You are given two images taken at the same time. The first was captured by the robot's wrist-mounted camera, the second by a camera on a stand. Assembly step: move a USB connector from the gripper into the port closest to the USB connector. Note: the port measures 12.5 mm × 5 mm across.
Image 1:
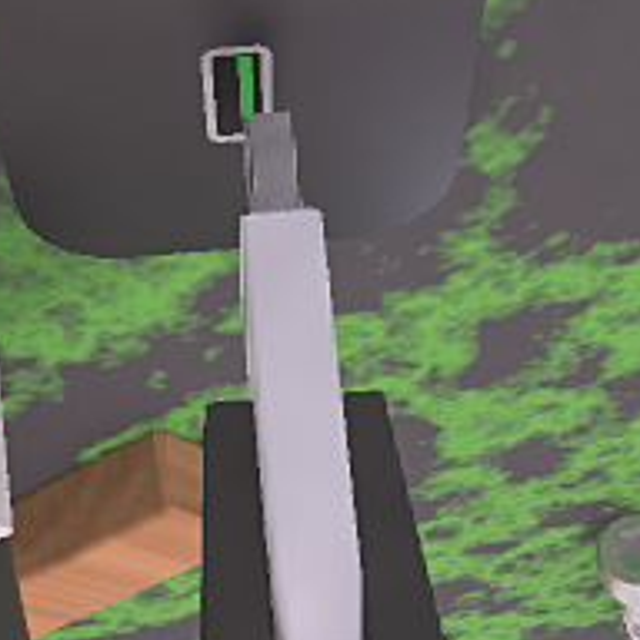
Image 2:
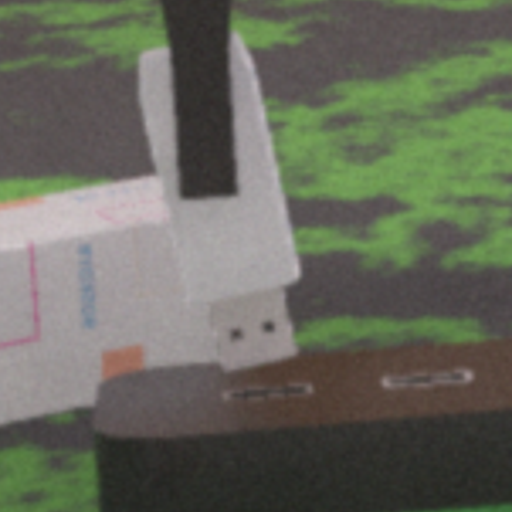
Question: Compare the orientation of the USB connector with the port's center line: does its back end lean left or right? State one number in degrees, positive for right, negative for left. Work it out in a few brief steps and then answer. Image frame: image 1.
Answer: Tip at (267, 142)
30 mm back along its center line: (295, 423)
If it were straight, that would be at (297, 403)
The difference has a component of 4.0 px left
At about 11.0 px/mm, that's 4.0 / 11.0 = 0.4 mm
Its back end leans asin(0.4 / 30) = 1° that way, so its tip points right
Answer: -1
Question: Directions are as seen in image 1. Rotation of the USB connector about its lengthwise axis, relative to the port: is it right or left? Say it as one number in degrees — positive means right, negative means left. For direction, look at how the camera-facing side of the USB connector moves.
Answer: 1
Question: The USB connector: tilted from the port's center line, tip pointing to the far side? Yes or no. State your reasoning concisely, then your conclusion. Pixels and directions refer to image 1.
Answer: If it were straight, the USB connector would be seen about 51° from end-on
It's seen about 60° from end-on
Its back end leans 60 - 51 = 9° to the far side, so its tip points to the near side
Answer: No
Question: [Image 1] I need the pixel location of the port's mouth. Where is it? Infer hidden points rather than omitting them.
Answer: (238, 95)
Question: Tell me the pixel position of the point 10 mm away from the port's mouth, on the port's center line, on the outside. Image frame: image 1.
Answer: (246, 173)
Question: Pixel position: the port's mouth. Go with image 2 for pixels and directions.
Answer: (267, 392)
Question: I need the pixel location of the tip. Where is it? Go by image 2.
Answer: (260, 361)
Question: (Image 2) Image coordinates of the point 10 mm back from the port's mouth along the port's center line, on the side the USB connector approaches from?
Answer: (264, 331)
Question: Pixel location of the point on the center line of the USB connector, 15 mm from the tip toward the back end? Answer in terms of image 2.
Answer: (239, 271)
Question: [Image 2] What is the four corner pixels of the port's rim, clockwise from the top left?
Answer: (228, 392), (305, 385), (307, 392), (229, 399)
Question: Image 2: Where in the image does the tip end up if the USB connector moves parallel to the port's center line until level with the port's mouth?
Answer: (262, 396)
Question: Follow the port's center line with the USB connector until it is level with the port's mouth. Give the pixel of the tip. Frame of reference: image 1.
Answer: (262, 99)
